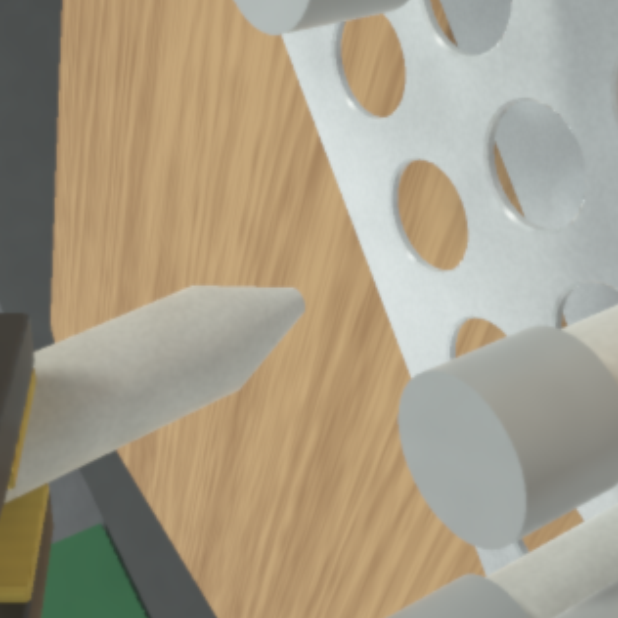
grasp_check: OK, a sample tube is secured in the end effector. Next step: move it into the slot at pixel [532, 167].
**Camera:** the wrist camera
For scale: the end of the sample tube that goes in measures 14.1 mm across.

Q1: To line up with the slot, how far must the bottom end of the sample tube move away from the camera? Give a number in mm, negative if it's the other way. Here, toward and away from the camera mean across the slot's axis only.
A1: -14.6
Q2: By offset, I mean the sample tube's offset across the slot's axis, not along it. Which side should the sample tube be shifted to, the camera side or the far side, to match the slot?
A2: The camera side, 14.6 mm.
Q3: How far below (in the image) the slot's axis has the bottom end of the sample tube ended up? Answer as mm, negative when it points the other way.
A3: 6.6
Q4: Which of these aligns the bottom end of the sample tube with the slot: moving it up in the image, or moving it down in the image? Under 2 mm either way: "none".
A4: up
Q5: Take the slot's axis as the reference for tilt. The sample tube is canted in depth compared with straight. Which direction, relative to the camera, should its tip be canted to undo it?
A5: Away from the camera
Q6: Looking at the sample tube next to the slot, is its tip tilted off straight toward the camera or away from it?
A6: Its tip is tilted off toward the camera.
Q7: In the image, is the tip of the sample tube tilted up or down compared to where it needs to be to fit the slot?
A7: up
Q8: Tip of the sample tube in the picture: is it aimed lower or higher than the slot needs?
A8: higher
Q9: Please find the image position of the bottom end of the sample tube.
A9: (297, 300)
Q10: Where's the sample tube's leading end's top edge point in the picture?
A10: (292, 288)
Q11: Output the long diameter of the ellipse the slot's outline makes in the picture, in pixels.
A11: 134 px
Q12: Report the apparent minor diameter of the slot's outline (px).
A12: 93 px
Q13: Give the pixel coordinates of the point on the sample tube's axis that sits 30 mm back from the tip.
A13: (86, 396)
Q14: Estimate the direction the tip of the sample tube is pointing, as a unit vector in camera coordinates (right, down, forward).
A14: [0.82, -0.34, 0.46]
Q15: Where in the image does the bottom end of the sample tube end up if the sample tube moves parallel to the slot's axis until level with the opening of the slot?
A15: (480, 235)
